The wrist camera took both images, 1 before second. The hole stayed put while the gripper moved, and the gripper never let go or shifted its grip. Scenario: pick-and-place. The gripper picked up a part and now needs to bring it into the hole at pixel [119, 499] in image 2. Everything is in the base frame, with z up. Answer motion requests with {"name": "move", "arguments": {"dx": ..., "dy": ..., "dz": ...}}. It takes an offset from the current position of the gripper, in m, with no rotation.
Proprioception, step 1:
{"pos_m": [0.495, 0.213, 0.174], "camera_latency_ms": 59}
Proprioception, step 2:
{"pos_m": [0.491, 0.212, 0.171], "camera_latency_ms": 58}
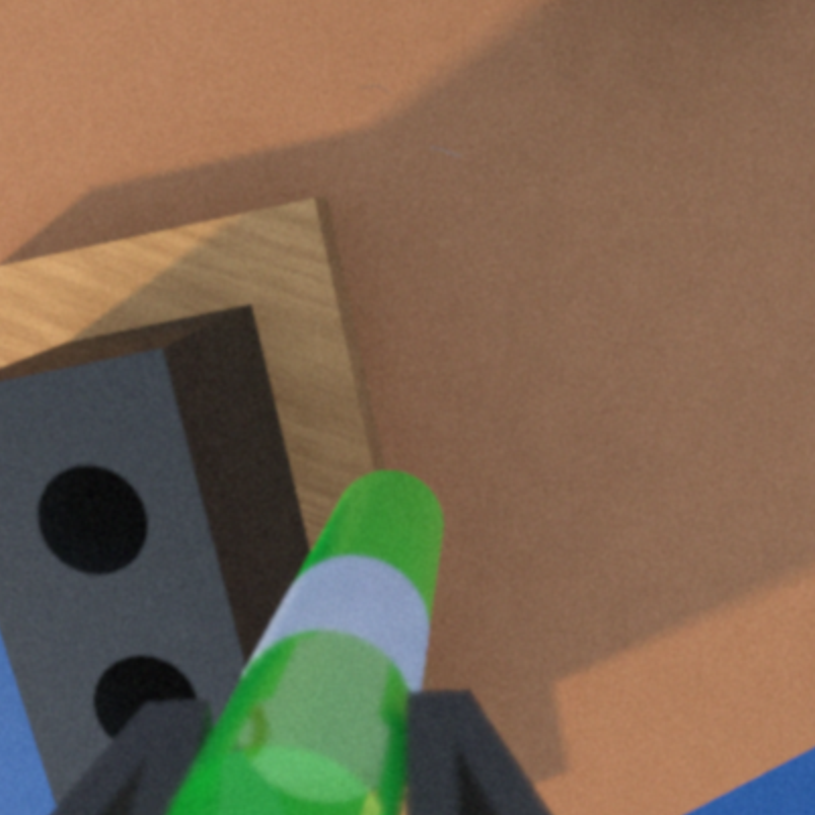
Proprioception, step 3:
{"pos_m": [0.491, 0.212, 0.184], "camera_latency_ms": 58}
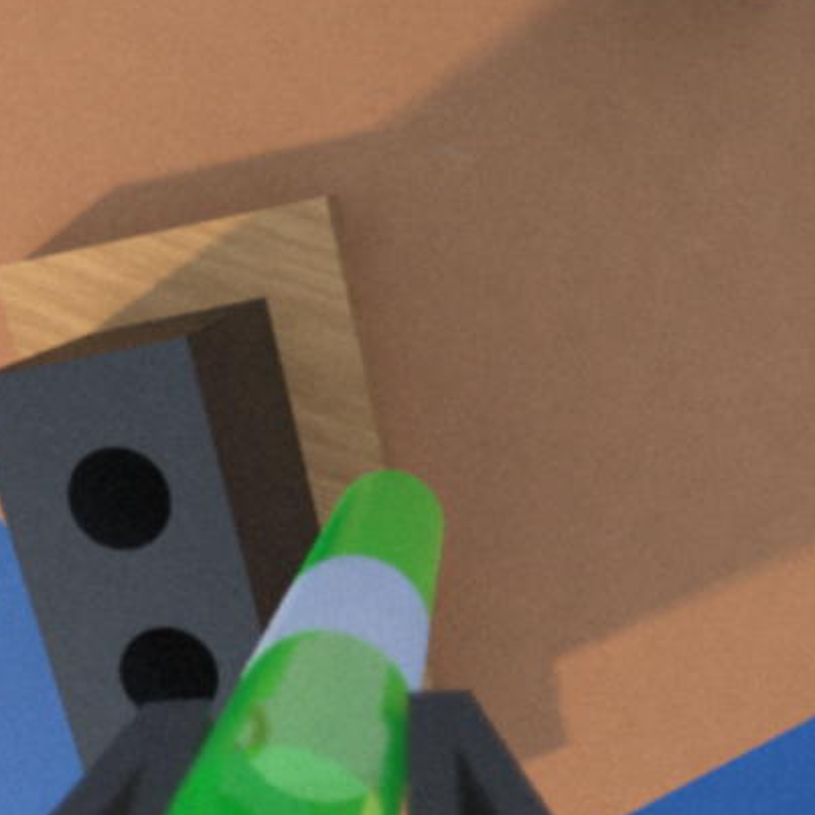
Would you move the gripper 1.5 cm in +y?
{"name": "move", "arguments": {"dx": 0.000, "dy": 0.015, "dz": 0.000}}
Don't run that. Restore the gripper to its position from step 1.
{"name": "move", "arguments": {"dx": 0.004, "dy": 0.001, "dz": -0.010}}
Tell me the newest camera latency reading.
58 ms
